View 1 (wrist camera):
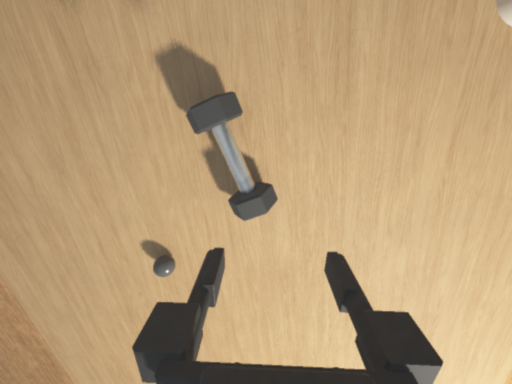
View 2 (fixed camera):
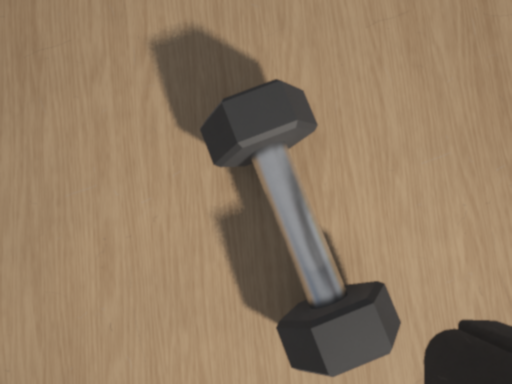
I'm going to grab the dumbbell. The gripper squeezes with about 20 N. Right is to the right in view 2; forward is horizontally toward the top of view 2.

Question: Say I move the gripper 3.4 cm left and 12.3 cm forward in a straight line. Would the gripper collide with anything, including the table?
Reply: No.
